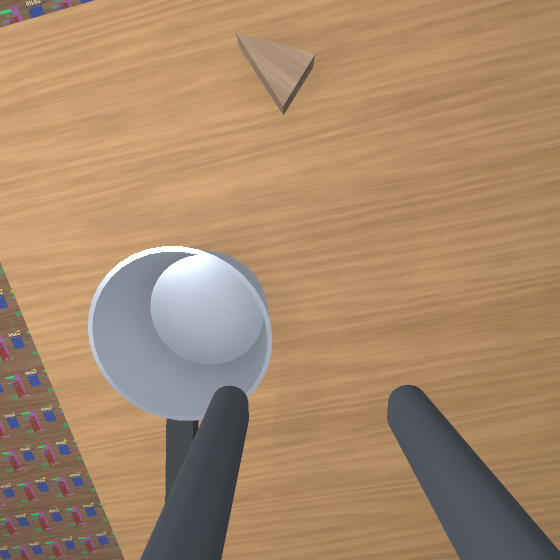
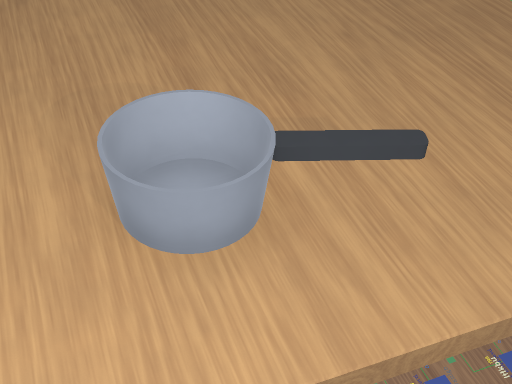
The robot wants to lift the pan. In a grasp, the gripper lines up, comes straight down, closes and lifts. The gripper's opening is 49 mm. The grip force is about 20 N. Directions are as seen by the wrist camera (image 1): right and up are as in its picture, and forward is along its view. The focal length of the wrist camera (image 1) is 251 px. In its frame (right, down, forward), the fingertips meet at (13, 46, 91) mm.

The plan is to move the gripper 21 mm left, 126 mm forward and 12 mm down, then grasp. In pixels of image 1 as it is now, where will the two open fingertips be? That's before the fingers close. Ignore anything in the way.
(242, 347) and (299, 347)

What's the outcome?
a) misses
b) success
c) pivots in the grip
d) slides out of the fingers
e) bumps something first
c

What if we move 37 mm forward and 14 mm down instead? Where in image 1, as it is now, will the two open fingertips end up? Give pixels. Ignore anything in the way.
(258, 397) and (354, 397)

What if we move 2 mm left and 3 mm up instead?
(242, 399) and (378, 398)
